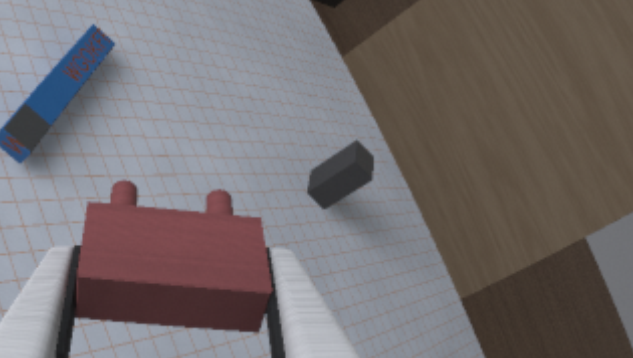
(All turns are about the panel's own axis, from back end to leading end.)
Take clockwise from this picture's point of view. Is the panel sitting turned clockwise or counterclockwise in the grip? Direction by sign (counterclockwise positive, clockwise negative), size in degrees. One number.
-6
